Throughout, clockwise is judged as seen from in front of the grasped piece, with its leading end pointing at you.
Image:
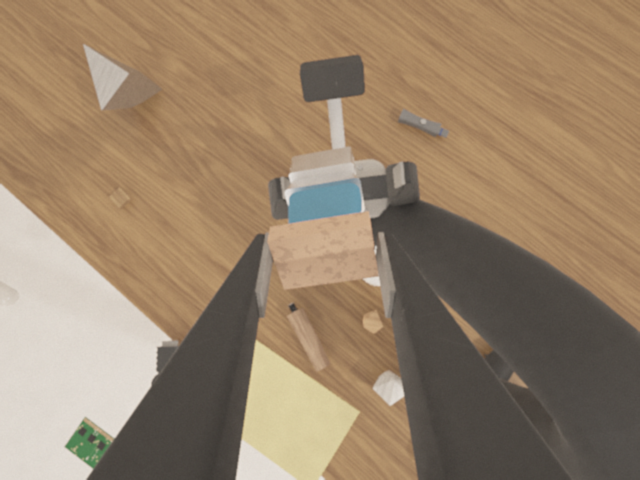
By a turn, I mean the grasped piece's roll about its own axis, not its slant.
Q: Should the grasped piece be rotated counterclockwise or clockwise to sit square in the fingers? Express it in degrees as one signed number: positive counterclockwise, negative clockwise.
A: 11
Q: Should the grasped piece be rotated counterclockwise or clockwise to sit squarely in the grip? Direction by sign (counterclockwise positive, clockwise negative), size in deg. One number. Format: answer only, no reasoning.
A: 11
